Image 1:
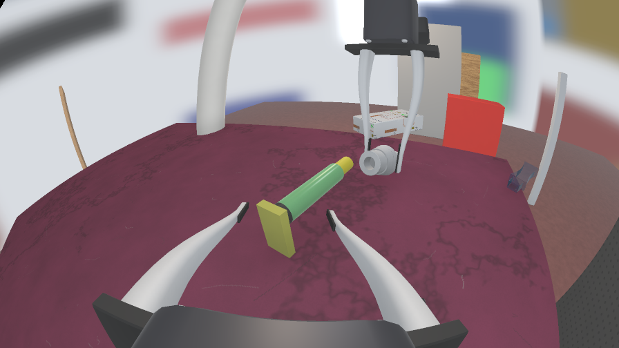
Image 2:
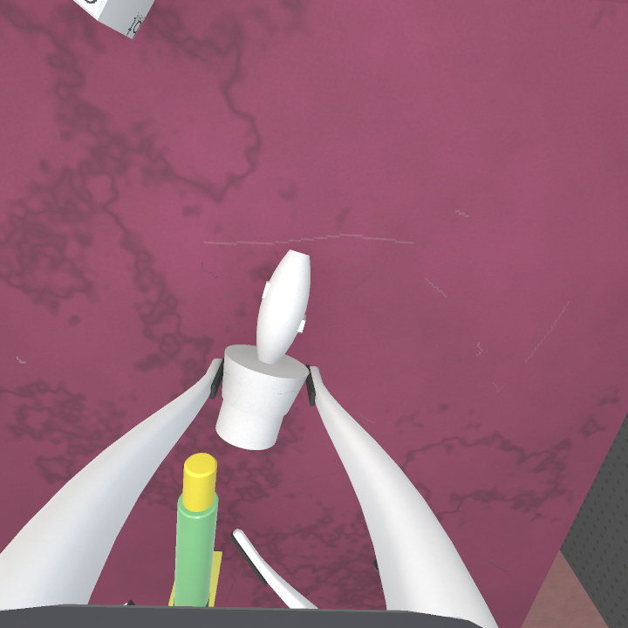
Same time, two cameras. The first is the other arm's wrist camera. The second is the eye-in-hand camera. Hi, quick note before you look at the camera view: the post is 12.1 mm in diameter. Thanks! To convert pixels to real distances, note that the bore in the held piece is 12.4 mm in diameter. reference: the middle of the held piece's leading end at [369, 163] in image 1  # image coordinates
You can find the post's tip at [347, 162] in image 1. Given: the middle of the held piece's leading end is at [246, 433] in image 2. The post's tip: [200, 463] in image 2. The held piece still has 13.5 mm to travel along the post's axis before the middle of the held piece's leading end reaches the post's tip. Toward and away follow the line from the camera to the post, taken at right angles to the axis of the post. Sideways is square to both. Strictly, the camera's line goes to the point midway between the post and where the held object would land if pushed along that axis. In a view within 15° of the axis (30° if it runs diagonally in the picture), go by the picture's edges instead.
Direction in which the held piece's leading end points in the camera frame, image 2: [-0.29, 0.94, 0.15]
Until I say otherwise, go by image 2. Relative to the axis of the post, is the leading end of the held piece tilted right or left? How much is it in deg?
10 degrees left
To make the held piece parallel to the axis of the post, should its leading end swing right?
Yes
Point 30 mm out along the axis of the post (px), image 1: [362, 151]
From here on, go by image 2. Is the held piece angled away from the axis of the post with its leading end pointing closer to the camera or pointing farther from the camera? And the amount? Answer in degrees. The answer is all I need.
14 degrees closer
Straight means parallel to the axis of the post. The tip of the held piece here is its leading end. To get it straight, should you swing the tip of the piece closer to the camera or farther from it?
farther
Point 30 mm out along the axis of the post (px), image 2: [205, 398]
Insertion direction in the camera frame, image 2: [-0.17, 0.90, 0.41]
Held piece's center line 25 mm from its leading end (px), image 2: [264, 371]
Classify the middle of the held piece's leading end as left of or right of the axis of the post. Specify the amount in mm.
15.5 mm right
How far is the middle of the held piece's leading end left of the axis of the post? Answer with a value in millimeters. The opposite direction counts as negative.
-15.5
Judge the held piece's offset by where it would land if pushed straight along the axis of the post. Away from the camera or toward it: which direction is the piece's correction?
Toward the camera.
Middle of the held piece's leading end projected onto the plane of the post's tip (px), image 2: [242, 460]
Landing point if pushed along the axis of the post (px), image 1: [363, 169]
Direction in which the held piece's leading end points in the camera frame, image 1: [-0.71, 0.17, -0.68]
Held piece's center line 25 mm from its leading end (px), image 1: [382, 160]
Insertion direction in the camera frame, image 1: [-0.60, 0.44, -0.67]
